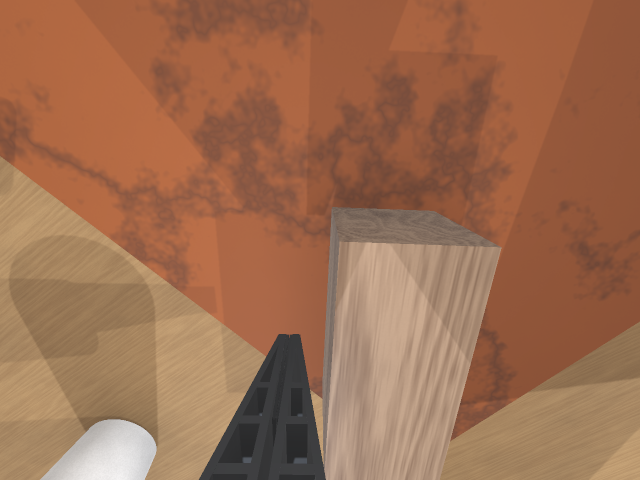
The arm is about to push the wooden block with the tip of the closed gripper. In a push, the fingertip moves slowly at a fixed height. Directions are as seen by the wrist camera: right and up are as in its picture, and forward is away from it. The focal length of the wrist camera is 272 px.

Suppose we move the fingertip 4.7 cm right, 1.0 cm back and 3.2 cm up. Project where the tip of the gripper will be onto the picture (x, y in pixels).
(415, 274)

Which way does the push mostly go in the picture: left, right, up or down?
right

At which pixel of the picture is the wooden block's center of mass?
(382, 339)

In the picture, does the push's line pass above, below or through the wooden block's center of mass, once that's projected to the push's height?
Above it

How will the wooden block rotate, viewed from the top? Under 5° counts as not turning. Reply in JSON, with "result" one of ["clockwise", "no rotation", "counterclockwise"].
{"result": "clockwise"}

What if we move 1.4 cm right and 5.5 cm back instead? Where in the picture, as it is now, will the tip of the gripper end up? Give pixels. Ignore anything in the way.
(328, 462)

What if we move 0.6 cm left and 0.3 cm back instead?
(273, 353)

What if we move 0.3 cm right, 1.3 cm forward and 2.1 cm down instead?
(300, 386)

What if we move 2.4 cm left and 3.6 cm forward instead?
(251, 323)
